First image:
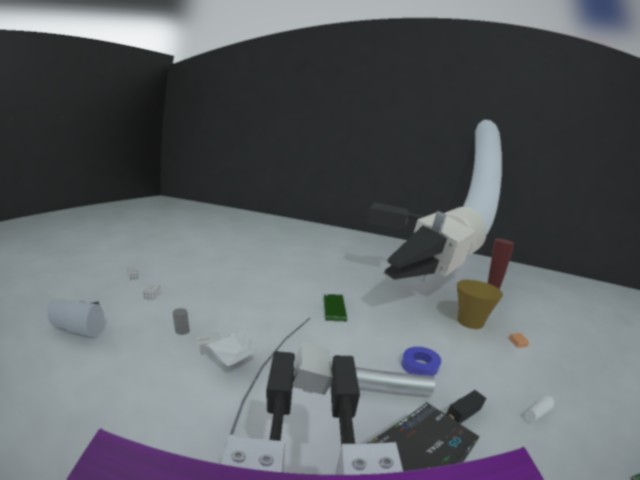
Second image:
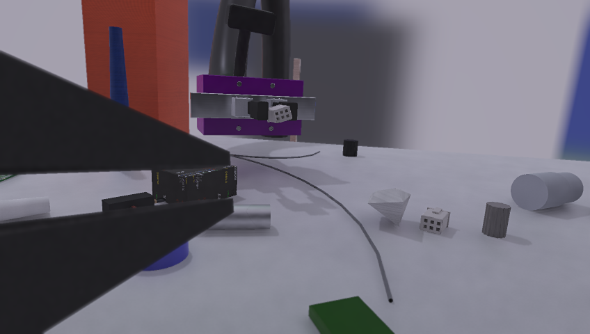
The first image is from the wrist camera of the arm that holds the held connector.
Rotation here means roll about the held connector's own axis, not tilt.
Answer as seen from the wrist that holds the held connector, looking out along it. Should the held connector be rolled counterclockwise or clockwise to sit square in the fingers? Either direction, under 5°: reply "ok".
counterclockwise
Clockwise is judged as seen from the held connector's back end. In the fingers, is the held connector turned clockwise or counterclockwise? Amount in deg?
clockwise, 16.9°
